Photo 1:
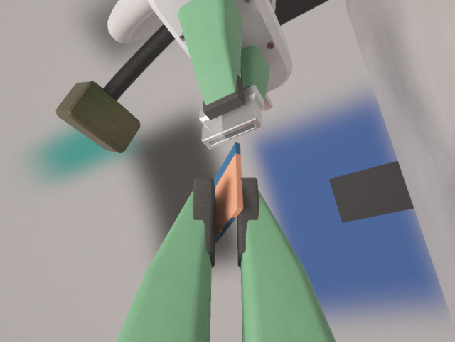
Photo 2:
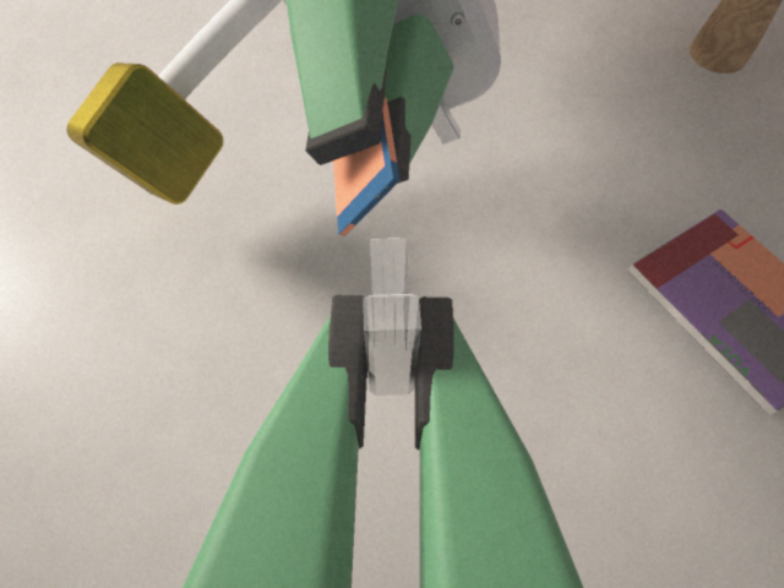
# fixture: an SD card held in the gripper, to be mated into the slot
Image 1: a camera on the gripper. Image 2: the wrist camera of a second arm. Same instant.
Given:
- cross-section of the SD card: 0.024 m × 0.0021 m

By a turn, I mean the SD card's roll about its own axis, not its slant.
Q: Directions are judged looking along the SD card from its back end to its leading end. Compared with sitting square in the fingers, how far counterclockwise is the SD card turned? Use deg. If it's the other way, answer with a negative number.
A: -22.8
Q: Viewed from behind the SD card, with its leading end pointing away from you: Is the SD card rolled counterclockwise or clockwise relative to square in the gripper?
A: Clockwise
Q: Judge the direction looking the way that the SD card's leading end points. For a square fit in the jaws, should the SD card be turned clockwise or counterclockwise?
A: Counterclockwise
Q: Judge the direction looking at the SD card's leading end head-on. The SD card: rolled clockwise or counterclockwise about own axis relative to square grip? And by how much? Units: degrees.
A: Counterclockwise, 22.8°
